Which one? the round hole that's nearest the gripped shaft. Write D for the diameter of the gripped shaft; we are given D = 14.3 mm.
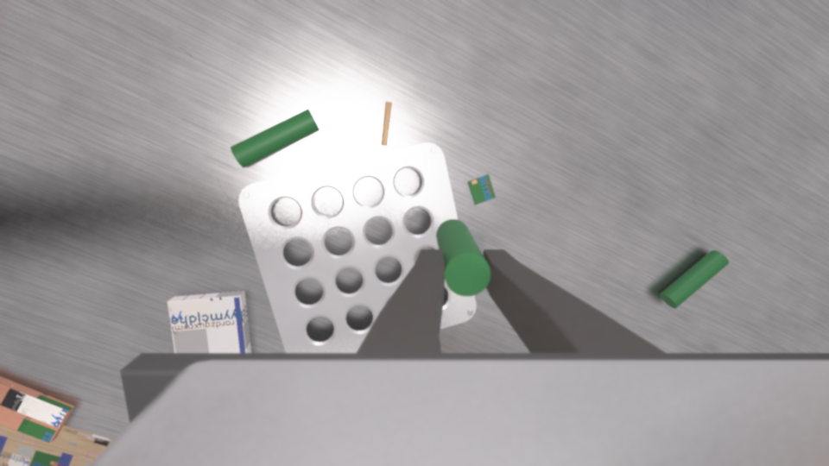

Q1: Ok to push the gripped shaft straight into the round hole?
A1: Not yet. Tilt the gripped shaft's back end 9° right and 5° up in the image, pivoting on its tip. Shift the gripped shaft 4.6 mm down in the image. Then push it straight in.
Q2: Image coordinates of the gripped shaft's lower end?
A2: (452, 235)
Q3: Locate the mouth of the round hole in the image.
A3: (418, 221)
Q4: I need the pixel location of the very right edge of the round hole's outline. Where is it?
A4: (431, 221)
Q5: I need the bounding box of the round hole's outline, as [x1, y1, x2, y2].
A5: [404, 208, 431, 235]
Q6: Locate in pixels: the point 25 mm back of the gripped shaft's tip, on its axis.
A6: (458, 251)
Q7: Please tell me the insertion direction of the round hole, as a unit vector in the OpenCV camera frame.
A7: [-0.16, -0.14, 0.98]
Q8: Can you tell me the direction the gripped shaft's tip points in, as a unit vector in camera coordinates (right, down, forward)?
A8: [0.00, -0.23, 0.97]
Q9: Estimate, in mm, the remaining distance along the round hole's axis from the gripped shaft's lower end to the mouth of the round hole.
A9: Unclear when looking along the axis: probably 73 to 100 mm. A side view would settle it.
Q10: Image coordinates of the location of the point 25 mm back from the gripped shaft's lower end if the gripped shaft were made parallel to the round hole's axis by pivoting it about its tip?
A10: (469, 245)
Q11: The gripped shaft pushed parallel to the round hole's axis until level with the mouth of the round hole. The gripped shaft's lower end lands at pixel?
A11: (418, 214)
